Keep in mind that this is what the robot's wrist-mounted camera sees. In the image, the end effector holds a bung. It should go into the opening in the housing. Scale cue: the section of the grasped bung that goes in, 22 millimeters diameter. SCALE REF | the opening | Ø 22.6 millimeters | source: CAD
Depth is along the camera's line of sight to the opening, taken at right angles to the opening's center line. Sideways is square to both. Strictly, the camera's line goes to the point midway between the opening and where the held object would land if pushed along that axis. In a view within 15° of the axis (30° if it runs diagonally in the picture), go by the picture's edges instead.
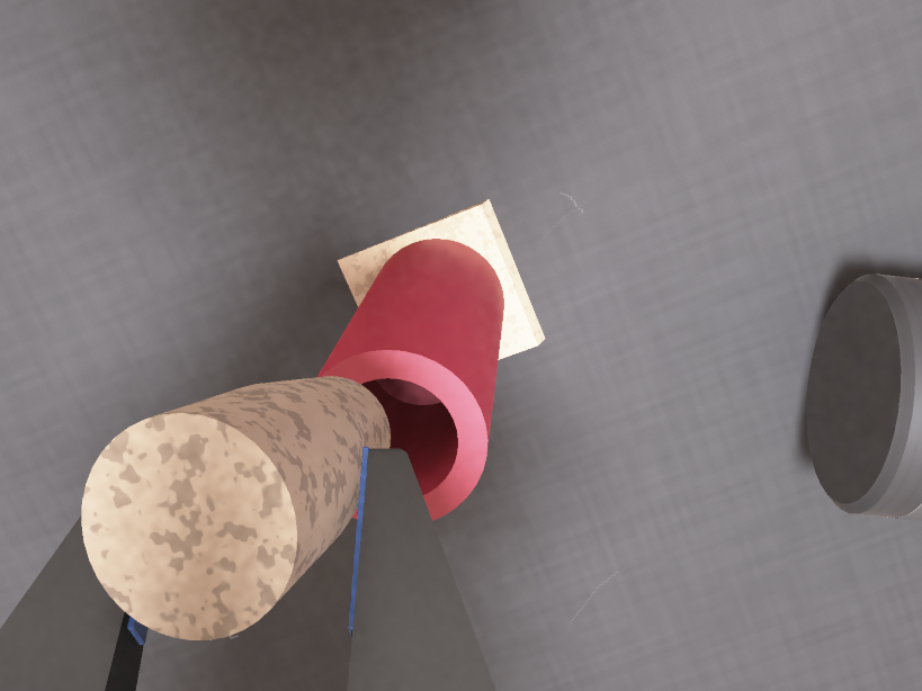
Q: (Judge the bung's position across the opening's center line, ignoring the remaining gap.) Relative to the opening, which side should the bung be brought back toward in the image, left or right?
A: Right
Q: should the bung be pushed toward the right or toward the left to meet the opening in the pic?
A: toward the right
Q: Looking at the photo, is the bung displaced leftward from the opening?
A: Yes
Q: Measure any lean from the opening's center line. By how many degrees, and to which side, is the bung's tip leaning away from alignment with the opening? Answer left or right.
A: 12 degrees, right
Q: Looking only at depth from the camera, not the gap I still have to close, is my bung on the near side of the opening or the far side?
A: It's on the near side.
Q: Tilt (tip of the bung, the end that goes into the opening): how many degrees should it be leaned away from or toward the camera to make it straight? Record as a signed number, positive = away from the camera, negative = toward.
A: -7°
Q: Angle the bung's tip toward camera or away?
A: toward
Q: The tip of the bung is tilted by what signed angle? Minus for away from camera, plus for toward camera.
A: -7°
